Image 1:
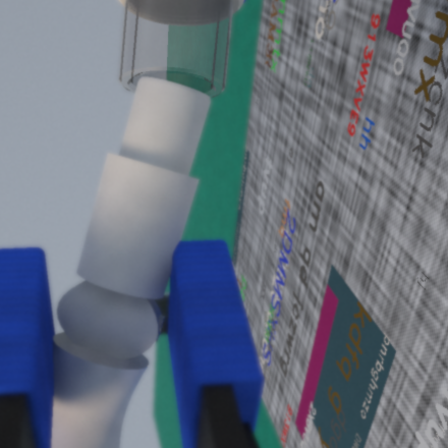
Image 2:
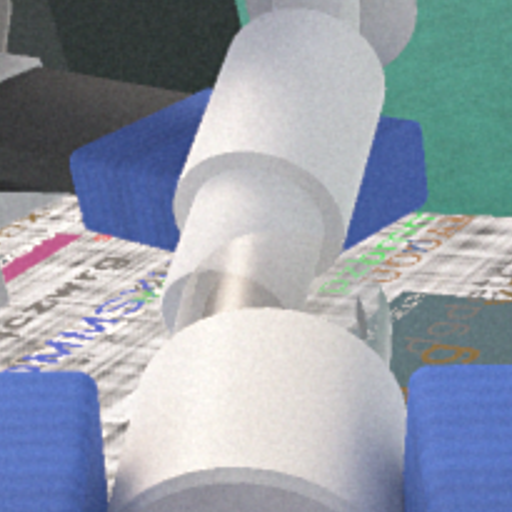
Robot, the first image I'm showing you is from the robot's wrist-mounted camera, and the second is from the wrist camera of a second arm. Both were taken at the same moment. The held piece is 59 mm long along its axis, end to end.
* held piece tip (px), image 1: (175, 88)
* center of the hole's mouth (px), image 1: (171, 87)
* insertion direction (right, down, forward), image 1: [0.09, -0.99, -0.11]
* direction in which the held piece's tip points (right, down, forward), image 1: [0.27, -0.93, -0.26]
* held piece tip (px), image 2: (226, 320)
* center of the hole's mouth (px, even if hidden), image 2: (285, 322)
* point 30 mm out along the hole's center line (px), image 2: (311, 136)
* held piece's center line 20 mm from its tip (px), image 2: (281, 152)
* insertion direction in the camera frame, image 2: [-0.09, 0.68, -0.73]
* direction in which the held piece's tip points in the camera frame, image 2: [-0.22, 0.80, -0.55]
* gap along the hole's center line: 1.4 mm
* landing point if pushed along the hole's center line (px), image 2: (224, 330)
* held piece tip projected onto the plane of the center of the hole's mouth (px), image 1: (176, 77)

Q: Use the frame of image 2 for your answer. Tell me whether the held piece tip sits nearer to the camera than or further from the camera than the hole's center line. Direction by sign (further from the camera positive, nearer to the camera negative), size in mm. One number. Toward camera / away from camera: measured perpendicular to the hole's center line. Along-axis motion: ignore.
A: 1.7

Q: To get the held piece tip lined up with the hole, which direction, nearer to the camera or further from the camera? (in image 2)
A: nearer

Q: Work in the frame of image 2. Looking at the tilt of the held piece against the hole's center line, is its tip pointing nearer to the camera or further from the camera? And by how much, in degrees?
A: 13 degrees further

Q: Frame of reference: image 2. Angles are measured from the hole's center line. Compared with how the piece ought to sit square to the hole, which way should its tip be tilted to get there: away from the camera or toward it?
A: Toward it

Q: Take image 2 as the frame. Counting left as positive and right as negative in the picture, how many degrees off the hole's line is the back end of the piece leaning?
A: -6°

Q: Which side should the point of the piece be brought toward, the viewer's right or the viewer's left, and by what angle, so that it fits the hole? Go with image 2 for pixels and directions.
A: The viewer's right, 6°

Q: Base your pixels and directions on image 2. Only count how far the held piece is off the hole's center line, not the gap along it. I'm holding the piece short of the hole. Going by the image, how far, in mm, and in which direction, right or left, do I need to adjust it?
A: 4.5 mm, right

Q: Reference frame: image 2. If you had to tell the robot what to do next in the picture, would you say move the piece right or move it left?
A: I'd say move it right.

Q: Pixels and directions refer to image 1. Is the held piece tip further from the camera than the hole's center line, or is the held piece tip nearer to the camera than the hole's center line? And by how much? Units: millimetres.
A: 4.7 mm nearer

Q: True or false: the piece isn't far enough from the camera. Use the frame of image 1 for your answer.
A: True

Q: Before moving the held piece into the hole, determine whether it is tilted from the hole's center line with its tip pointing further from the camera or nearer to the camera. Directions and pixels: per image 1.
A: nearer

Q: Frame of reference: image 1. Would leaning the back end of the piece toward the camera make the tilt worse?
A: No
